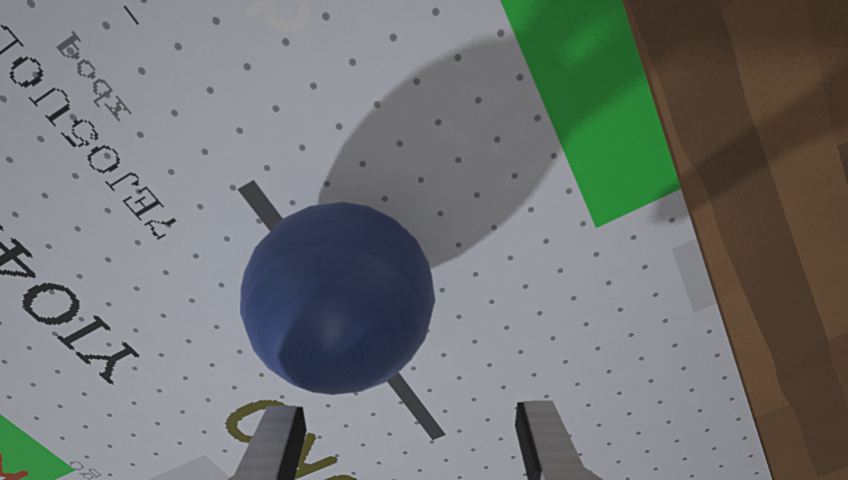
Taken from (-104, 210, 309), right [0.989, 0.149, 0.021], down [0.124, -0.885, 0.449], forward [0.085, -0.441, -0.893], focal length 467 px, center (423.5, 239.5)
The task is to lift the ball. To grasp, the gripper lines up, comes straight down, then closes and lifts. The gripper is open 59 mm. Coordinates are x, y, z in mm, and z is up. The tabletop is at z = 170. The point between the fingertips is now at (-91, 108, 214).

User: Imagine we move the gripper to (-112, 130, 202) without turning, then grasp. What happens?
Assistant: It's held firmly, and lifts cleanly.

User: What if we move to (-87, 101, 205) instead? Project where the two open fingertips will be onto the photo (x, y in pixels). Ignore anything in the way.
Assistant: (321, 414) and (515, 410)

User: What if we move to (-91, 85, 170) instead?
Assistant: (326, 372) and (479, 369)

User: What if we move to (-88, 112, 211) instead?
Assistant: (319, 401) and (528, 397)
